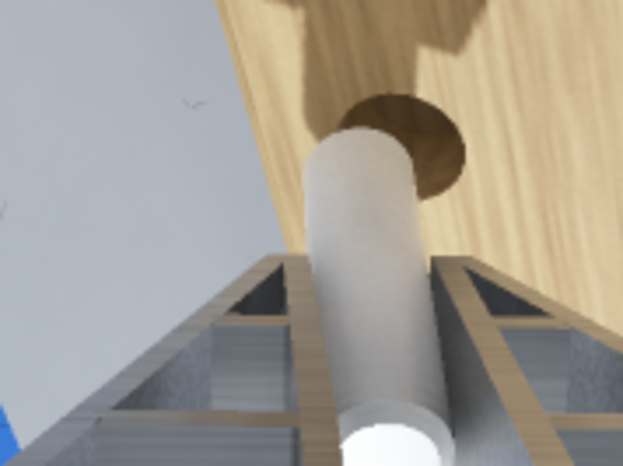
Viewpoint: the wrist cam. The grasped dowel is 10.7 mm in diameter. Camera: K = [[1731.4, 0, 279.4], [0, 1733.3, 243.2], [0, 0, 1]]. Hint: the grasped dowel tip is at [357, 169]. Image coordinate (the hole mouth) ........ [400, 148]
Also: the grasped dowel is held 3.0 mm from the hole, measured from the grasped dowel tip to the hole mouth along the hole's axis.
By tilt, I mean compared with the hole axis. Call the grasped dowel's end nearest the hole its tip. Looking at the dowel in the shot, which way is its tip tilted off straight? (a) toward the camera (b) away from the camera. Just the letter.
b
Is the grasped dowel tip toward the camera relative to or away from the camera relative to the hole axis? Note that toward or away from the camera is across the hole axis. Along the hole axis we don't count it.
away
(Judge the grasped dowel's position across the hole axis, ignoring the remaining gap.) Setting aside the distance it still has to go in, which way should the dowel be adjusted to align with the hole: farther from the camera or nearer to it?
Nearer
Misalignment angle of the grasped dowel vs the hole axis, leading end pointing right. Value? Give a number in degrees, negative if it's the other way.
-13
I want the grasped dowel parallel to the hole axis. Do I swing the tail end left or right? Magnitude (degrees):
left, 13°
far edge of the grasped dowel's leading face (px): [347, 203]
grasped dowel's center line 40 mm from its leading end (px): [383, 434]
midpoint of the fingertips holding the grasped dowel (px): [368, 292]
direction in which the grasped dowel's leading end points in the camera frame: [-0.01, -0.55, 0.83]
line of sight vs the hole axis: 37°
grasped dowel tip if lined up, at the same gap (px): [394, 167]
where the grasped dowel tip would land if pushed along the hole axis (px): [363, 151]
